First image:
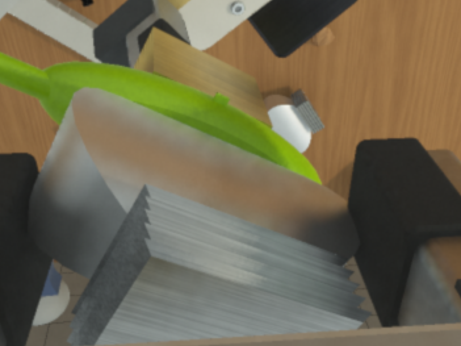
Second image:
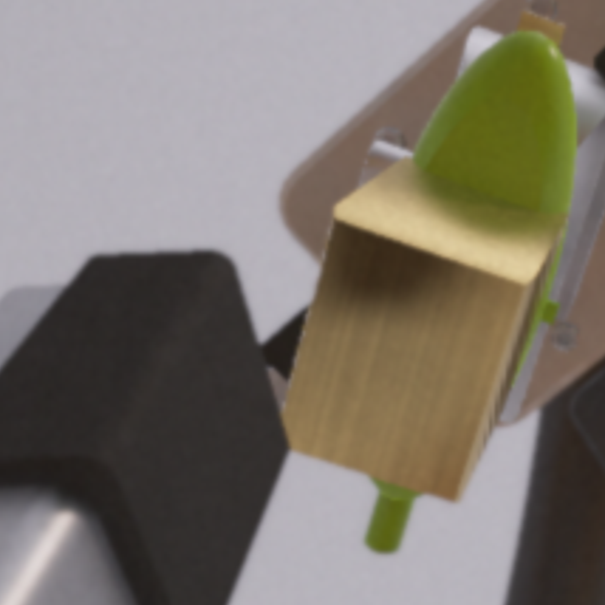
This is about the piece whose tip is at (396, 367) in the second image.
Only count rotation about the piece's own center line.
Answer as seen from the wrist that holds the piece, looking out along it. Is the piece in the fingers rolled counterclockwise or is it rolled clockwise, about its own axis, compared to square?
clockwise
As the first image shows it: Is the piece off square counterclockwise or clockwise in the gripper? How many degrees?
30.1° clockwise
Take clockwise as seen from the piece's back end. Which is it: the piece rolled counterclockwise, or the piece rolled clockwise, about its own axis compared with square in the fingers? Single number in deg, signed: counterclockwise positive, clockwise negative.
-30.1
